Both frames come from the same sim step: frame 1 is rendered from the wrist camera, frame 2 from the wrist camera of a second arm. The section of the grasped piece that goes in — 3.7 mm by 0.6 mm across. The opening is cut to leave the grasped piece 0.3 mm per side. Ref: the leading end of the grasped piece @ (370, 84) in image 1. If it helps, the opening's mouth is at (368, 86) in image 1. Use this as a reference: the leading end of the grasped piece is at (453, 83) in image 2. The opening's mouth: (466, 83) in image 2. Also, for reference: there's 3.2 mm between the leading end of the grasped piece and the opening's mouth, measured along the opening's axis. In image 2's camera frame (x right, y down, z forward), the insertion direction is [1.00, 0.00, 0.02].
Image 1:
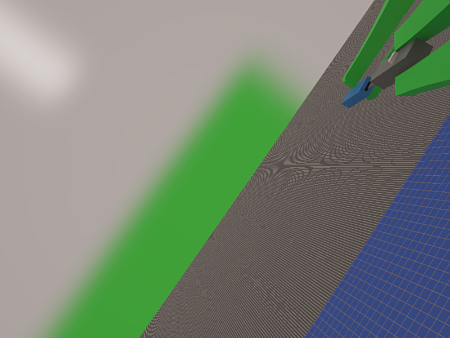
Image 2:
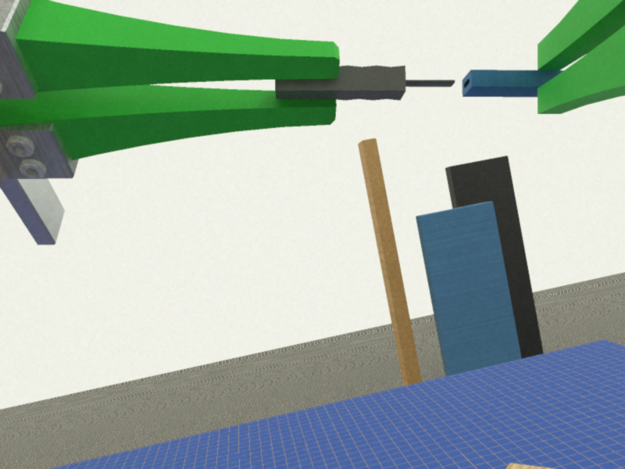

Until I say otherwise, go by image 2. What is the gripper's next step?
It's lined up and straight, so slide it straight in.
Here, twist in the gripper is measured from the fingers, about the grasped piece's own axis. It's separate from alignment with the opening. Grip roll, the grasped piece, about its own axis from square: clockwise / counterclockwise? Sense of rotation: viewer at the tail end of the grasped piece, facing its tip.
clockwise
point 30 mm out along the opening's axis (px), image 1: (398, 65)
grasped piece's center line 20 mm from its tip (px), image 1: (390, 71)
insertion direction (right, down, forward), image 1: [0.02, 0.03, 1.00]
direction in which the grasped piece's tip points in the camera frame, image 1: [0.02, 0.02, 1.00]
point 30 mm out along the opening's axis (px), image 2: (339, 82)
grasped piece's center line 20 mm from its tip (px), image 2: (368, 83)
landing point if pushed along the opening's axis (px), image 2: (466, 83)
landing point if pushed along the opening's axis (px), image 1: (368, 86)
